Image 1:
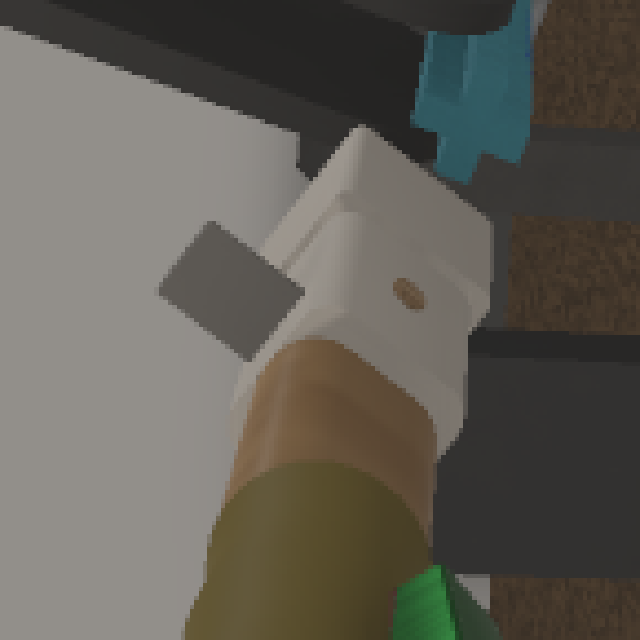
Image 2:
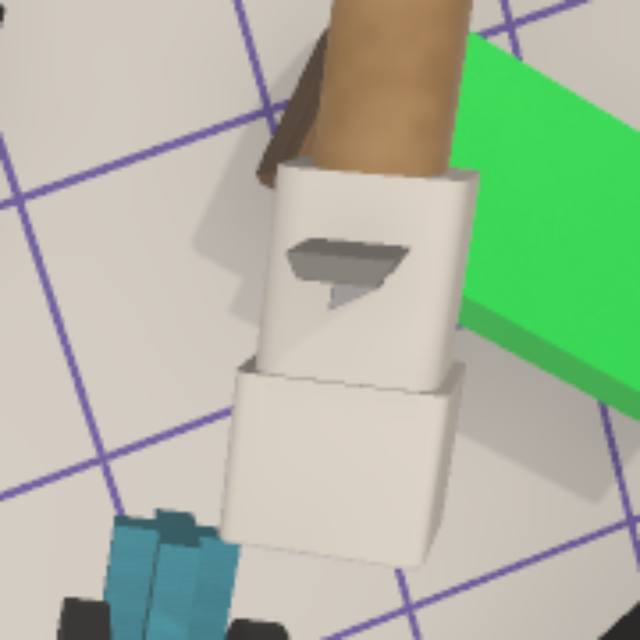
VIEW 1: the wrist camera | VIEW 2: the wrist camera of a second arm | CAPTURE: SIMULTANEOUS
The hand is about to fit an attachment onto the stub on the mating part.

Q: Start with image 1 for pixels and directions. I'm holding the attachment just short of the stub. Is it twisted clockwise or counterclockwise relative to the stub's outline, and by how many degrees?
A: Clockwise, 17 degrees.
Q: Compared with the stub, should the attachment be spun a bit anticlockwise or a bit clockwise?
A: anticlockwise
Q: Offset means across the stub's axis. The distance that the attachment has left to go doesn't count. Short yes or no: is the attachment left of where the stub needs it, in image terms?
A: Yes
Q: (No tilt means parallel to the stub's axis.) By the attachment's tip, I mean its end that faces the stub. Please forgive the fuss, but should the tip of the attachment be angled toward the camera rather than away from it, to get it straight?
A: Yes
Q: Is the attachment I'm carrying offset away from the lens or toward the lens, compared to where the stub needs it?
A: It's offset away from the lens.
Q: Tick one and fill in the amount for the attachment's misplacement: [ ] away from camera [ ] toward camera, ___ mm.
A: Away from camera, 9.8 mm
